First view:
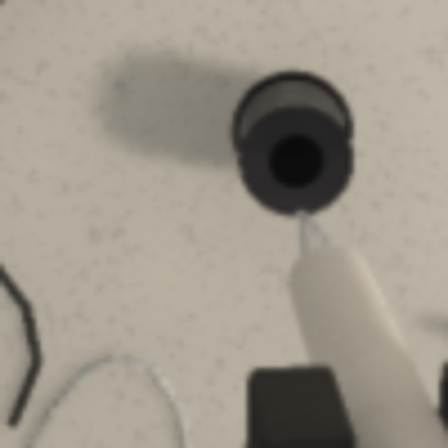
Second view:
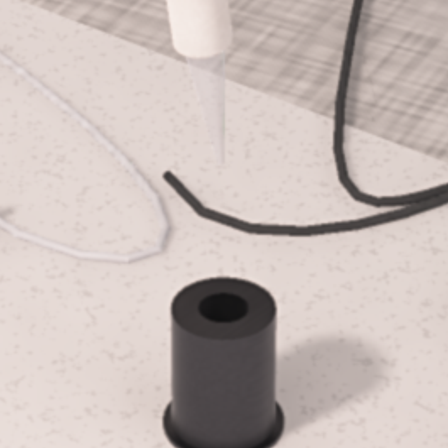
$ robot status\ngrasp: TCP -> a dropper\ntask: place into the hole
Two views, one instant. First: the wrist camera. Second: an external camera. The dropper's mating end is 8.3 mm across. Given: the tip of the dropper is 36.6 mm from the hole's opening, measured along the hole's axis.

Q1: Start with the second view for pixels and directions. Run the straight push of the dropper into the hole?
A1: No. Tilt the dropper's tail end 7° to the right, pivoting on its tip. Then slide it straight in.
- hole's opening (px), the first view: (296, 161)
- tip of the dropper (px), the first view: (302, 214)
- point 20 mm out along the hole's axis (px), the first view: (299, 186)
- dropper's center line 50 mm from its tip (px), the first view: (351, 340)
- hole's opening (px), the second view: (223, 307)
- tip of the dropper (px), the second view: (221, 162)
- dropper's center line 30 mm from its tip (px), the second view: (203, 40)
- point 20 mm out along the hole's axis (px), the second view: (223, 230)
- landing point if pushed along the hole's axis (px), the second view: (221, 306)
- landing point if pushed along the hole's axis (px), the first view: (296, 165)

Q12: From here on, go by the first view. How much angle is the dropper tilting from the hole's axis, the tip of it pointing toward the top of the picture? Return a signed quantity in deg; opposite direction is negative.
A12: 4

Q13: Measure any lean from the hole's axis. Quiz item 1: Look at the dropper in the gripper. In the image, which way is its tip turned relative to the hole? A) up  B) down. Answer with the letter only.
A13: A

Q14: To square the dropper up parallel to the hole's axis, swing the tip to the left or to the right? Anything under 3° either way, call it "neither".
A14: right
